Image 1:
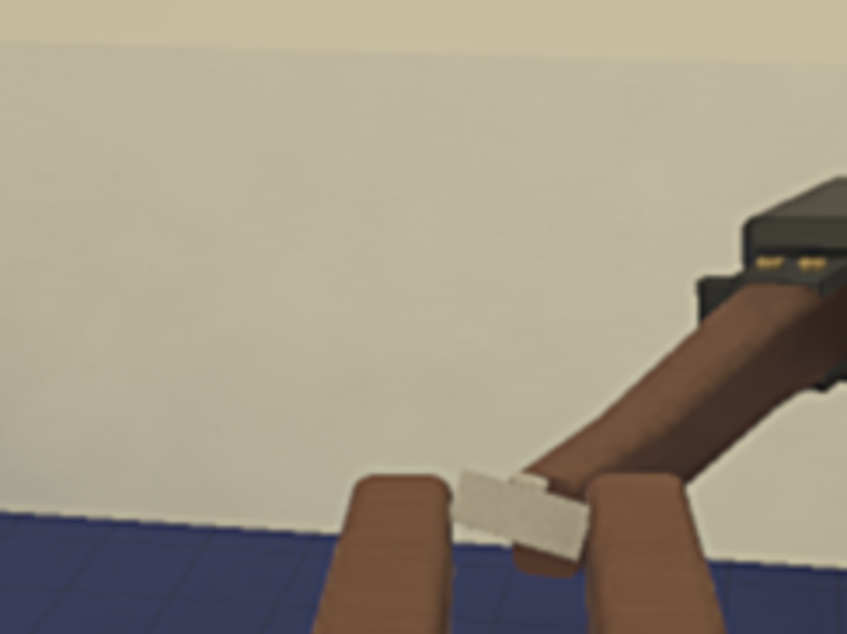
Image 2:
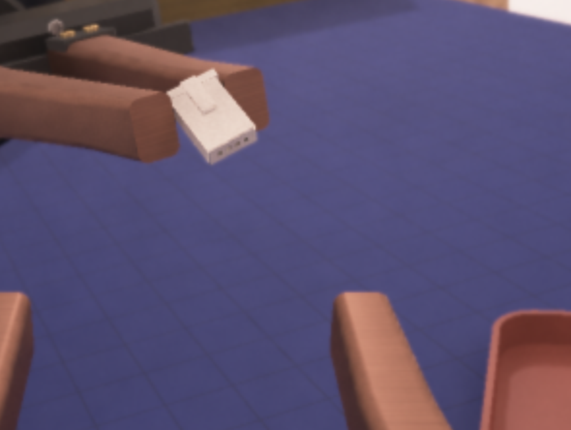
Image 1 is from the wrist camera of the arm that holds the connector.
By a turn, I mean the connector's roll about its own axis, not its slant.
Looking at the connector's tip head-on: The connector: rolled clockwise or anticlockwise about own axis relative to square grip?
Anticlockwise
